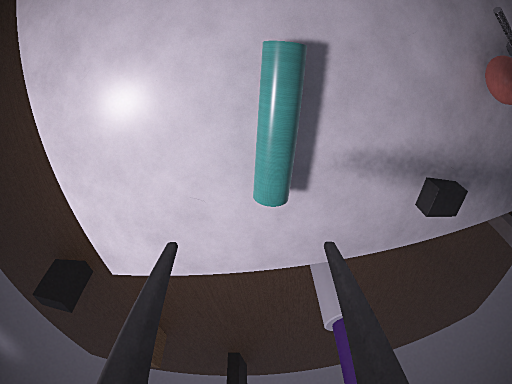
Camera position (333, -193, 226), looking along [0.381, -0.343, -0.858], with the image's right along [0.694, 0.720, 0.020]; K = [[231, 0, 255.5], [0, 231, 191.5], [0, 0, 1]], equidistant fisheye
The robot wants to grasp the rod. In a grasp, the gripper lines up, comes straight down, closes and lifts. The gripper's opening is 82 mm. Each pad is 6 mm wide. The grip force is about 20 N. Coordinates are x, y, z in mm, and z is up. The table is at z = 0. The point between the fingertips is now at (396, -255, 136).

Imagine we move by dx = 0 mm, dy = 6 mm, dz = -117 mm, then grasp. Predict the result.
It's held firmly, and lifts cleanly.

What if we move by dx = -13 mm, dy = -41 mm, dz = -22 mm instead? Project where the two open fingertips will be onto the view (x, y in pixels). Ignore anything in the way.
(141, 240) and (255, 244)

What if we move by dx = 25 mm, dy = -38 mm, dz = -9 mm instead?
(180, 280) and (294, 281)

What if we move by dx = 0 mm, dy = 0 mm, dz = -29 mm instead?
(188, 214) and (313, 214)

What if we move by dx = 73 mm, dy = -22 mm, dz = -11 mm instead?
(244, 297) and (344, 291)
